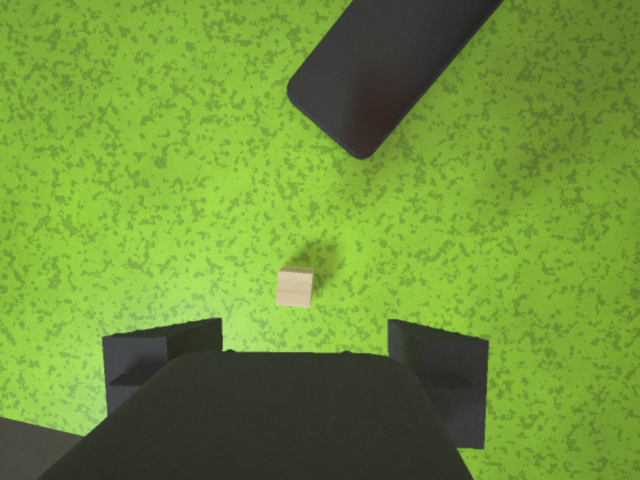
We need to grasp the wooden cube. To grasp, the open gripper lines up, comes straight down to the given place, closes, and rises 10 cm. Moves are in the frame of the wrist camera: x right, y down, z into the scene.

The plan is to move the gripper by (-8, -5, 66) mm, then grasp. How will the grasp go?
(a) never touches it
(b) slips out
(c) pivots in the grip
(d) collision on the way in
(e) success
e

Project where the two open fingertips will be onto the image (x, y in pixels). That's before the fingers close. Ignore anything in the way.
(244, 295) and (353, 296)

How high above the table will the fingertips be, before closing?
6 mm

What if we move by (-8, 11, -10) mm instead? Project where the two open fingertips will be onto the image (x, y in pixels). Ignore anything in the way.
(196, 364) and (374, 367)

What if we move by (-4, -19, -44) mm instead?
(161, 320) and (411, 322)

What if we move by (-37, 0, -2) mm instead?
(143, 334) and (309, 336)

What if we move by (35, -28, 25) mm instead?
(300, 268) and (439, 268)

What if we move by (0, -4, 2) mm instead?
(223, 323) and (386, 324)

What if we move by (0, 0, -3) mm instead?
(220, 335) and (389, 336)

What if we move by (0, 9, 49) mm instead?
(249, 322) and (368, 323)
